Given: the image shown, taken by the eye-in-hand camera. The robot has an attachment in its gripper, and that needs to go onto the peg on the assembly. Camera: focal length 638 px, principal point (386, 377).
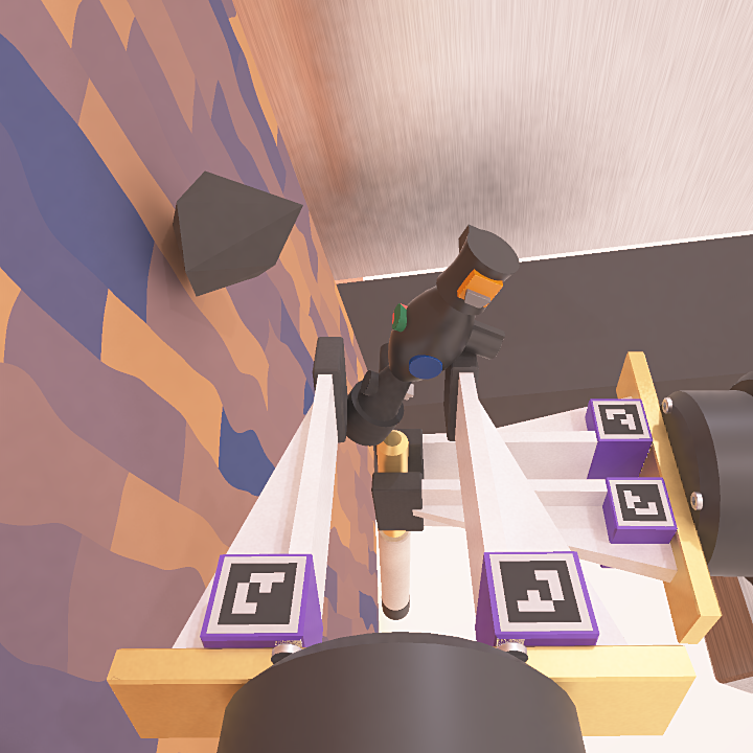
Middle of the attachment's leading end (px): (362, 422)
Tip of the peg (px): (392, 438)
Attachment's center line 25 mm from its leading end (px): (399, 374)
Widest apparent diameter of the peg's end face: 19 px
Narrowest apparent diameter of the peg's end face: 15 px
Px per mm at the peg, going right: 3.3
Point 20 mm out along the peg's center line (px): (391, 396)
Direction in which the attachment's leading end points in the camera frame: [-0.43, 0.58, 0.69]
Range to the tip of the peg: 19.3 cm
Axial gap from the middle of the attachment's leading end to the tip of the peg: 4 mm
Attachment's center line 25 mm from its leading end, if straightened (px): (358, 366)
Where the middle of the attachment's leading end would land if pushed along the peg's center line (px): (363, 430)

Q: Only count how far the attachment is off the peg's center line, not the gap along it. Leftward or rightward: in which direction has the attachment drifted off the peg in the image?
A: Leftward

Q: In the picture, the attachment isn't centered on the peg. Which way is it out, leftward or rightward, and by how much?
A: Leftward, 9 mm

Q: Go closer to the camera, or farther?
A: Closer.

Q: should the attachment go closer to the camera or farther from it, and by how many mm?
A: closer to the camera, 4 mm

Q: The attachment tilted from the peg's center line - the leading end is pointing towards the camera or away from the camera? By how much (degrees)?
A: 3° away
